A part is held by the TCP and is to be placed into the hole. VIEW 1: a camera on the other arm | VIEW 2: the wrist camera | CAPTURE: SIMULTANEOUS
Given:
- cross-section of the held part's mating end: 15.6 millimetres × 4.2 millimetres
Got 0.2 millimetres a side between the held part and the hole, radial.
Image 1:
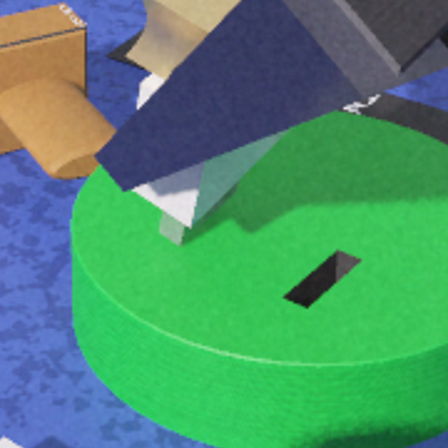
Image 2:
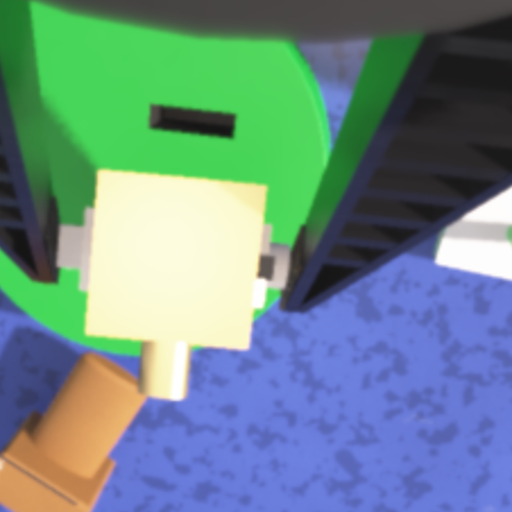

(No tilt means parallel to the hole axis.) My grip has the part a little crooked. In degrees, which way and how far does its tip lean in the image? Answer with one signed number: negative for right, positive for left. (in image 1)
8°
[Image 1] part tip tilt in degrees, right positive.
-8
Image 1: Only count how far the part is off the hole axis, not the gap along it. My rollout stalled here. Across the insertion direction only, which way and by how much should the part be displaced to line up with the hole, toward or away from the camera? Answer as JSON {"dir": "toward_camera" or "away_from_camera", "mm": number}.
{"dir": "toward_camera", "mm": 13.2}
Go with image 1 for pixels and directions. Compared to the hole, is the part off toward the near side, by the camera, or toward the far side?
Toward the far side, 13.2 mm.
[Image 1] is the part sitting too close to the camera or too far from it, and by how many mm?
too far from the camera, 13.2 mm
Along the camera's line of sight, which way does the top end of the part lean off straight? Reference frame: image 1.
Toward the camera
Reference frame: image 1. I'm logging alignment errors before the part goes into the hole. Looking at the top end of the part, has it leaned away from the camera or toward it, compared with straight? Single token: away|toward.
toward
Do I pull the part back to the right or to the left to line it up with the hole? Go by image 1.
right
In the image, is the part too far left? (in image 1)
Yes
